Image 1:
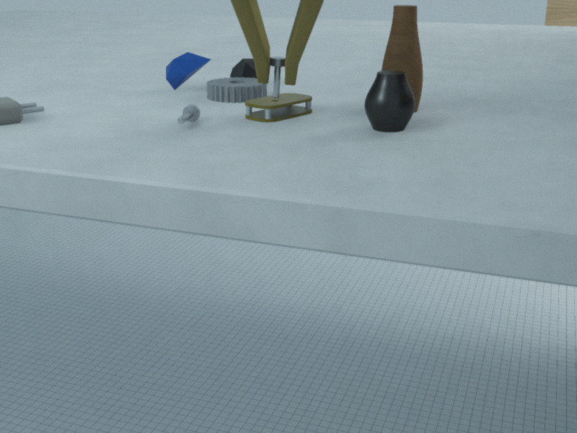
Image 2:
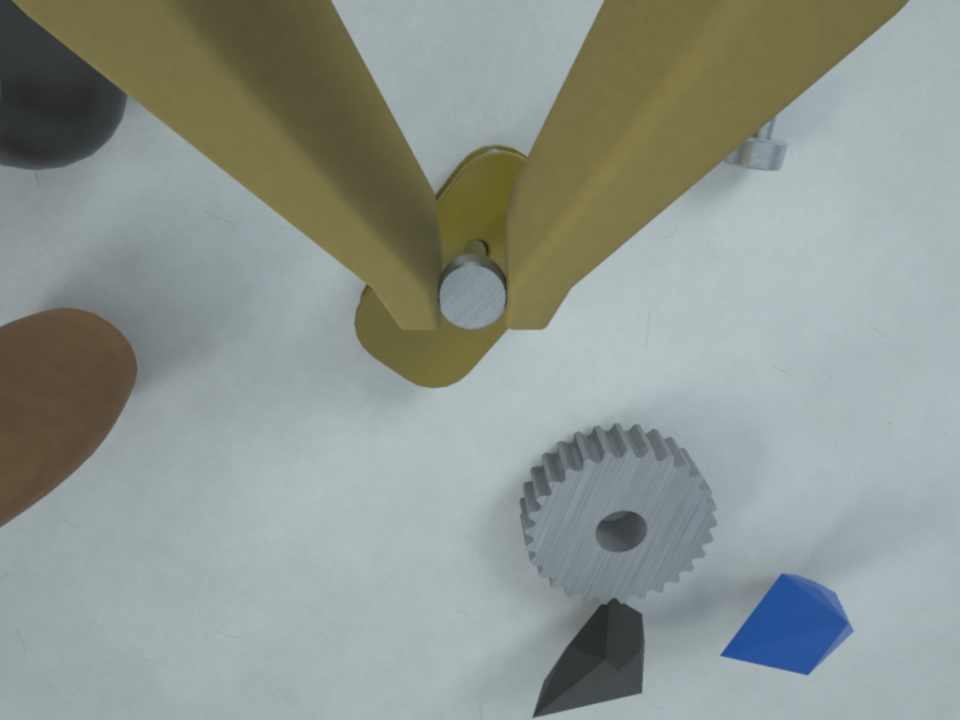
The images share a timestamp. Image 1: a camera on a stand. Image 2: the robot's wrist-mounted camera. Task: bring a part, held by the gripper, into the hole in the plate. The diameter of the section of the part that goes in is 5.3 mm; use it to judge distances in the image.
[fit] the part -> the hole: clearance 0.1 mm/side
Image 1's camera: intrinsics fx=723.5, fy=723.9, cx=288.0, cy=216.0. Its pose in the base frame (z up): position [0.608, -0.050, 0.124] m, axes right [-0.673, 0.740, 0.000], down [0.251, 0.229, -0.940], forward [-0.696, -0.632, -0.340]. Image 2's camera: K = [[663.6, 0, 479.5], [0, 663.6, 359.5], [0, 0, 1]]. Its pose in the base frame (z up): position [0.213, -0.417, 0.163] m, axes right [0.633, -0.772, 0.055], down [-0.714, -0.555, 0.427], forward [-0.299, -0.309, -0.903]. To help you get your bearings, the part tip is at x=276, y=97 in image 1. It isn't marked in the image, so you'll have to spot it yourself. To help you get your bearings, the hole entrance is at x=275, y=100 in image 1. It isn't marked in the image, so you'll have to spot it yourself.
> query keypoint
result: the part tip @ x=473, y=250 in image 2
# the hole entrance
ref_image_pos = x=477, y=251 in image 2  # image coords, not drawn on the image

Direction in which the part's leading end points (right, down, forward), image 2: [0.00, -0.42, 0.91]
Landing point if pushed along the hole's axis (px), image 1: x=276, y=100
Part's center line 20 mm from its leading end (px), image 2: x=473, y=277
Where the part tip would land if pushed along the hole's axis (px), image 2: x=473, y=247
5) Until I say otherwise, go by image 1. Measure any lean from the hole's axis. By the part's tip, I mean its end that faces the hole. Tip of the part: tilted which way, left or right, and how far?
3° to the left
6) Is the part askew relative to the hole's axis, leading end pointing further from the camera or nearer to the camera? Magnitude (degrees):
Further, 1°
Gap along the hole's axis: 2.5 mm
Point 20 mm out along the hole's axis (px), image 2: x=482, y=279
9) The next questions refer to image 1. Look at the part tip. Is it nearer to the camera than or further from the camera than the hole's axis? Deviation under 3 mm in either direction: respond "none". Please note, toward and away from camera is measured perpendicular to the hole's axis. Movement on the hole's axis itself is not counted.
none
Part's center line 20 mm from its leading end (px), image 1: x=277, y=72
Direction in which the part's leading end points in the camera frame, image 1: [-0.05, 0.93, 0.35]
